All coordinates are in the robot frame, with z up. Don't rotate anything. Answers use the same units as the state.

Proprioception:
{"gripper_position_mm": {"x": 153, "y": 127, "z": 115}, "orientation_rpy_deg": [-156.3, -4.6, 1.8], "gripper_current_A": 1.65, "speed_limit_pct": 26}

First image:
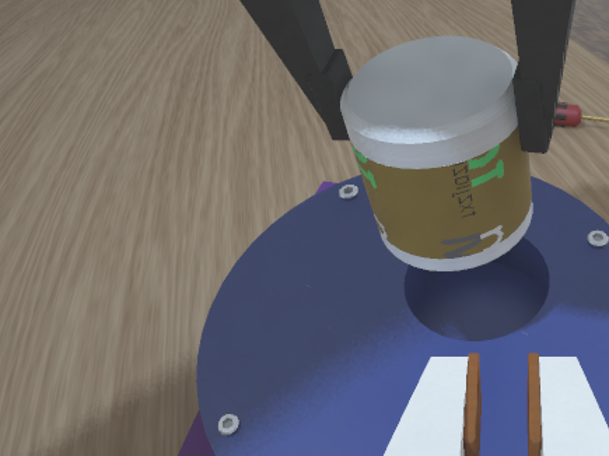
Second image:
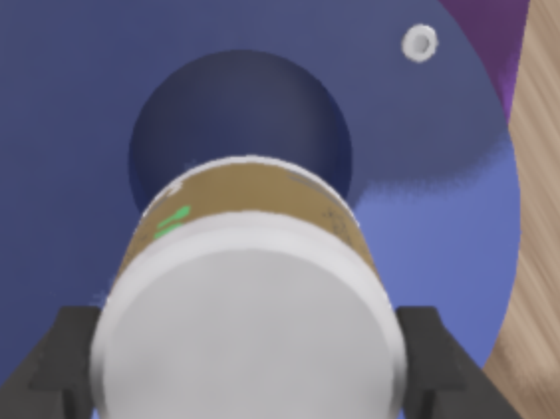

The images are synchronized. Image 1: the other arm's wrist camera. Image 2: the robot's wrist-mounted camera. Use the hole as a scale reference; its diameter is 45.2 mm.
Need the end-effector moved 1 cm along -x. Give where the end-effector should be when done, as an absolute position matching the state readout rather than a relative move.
{"x": 143, "y": 127, "z": 115}
